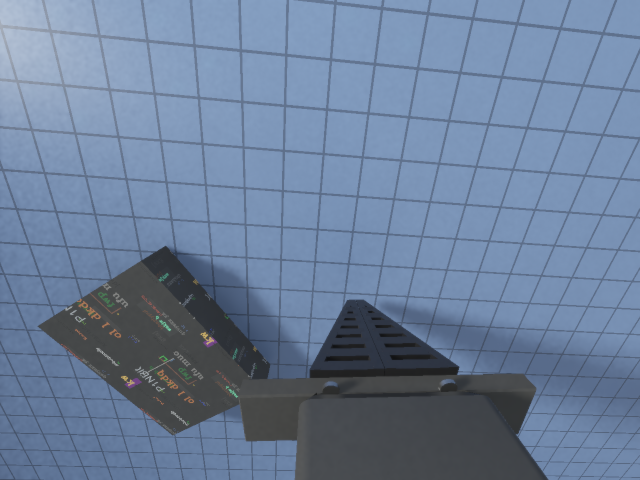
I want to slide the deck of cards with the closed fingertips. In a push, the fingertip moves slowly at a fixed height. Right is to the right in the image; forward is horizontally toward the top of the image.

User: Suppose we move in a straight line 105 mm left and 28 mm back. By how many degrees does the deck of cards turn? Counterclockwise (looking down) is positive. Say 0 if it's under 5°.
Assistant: 0
